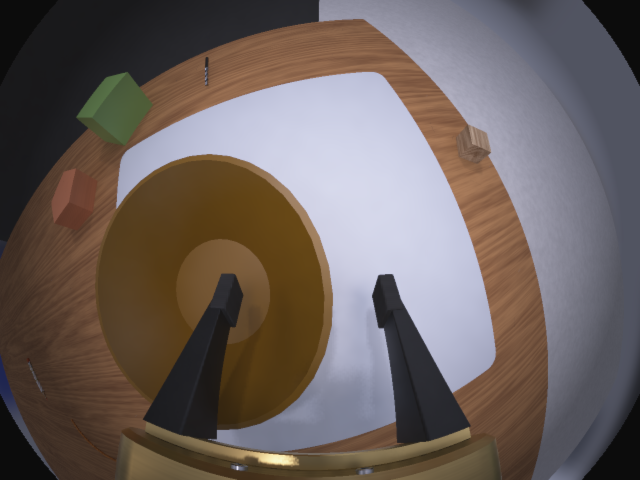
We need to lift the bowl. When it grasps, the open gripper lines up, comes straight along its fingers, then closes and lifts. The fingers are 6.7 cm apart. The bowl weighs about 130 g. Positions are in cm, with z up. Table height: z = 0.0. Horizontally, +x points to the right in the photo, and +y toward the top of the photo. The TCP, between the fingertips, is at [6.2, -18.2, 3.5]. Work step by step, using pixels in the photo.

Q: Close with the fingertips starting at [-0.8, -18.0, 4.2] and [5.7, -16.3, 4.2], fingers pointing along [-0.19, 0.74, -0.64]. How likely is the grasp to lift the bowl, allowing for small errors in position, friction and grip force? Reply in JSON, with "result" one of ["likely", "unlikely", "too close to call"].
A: Open fingertips: [173, 276] and [295, 245]
Their height above the table: 4.2 cm
Way in: a finger hits the bowl at [323, 301].
Answer: {"result": "unlikely"}
